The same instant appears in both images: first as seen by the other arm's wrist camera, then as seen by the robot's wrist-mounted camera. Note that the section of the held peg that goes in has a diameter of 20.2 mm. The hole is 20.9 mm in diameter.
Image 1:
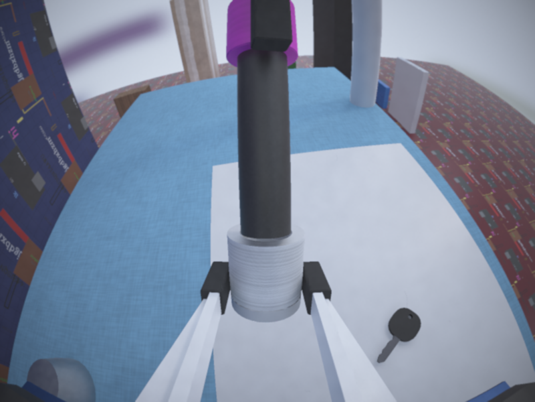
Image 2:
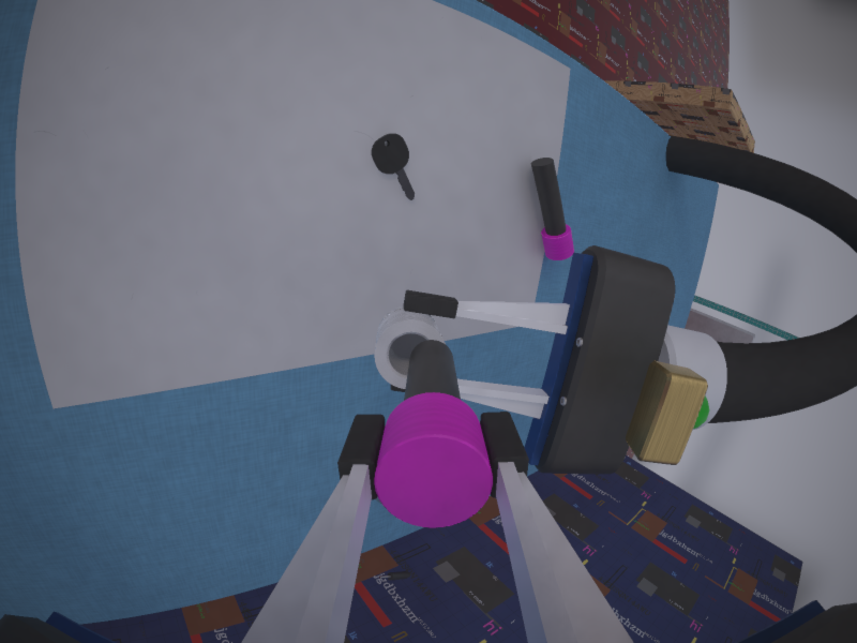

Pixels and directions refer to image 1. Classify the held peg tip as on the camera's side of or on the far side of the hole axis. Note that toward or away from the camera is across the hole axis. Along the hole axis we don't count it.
Camera's side
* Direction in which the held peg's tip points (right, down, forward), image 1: [0.02, 0.99, 0.14]
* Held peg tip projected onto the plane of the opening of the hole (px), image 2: (430,358)
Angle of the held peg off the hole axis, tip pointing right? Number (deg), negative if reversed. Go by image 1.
1
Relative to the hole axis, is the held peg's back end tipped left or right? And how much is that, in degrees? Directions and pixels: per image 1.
Left, 1 degree
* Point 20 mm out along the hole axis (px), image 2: (413,370)
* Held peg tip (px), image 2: (431,360)
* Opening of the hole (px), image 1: (265,231)
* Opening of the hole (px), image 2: (410,355)
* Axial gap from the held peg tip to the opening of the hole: 3 mm
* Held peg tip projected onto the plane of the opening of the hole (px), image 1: (266,239)
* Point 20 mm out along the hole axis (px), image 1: (265,186)
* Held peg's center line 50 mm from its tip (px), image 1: (263,104)
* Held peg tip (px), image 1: (266,231)
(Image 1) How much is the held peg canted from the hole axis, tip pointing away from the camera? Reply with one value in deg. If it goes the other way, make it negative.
-5
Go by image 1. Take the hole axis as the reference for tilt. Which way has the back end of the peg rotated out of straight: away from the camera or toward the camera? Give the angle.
Away from the camera, 5°
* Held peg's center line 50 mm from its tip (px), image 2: (432,407)
